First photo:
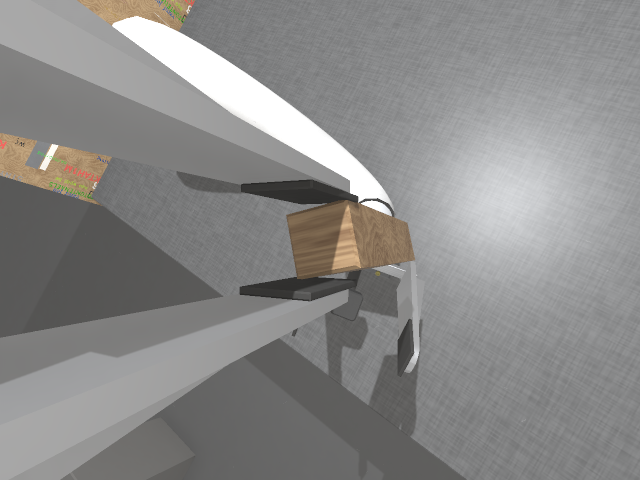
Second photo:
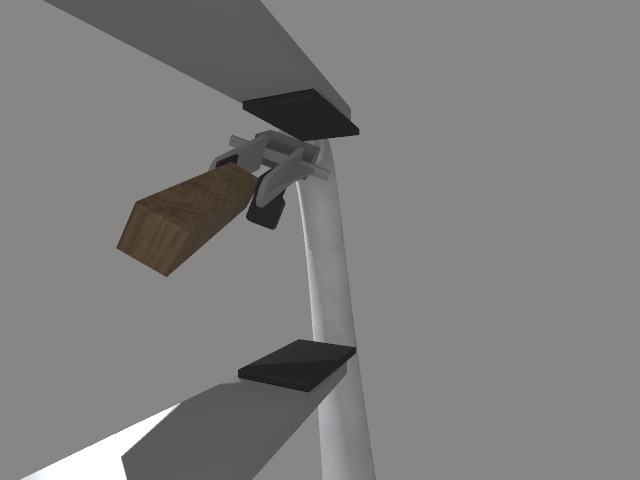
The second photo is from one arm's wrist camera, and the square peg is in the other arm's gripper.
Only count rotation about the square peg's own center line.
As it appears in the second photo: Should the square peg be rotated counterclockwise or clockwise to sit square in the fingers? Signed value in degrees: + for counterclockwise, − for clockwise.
+13
